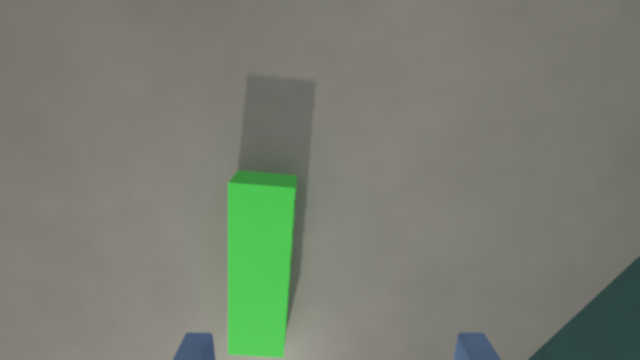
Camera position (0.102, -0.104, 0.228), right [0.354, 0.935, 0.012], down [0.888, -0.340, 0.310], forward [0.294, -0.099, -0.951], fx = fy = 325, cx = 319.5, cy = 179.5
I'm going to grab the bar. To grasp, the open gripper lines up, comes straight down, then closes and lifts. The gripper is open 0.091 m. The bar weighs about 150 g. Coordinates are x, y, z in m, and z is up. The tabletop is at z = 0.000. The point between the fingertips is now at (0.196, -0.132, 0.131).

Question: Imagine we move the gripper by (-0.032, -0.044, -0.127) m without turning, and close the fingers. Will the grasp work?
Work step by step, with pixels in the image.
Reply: Open fingertips: (191, 193) and (315, 193)
Their height above the table: 0.004 m
Way in: clear.
The fingers overlap it by 0.024 m from their tips.
Width at the pads: 0.043 m
Once gripped, the pads press on it head-on.
Weight: about 150 g
Center of mass: (261, 267), 0.057 m horizontally from the middle of where it's gripped
The pads can hold that.
Answer: Yes

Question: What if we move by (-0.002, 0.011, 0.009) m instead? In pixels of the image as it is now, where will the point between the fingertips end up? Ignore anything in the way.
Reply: (363, 354)

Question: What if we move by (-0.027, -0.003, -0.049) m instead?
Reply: (305, 230)
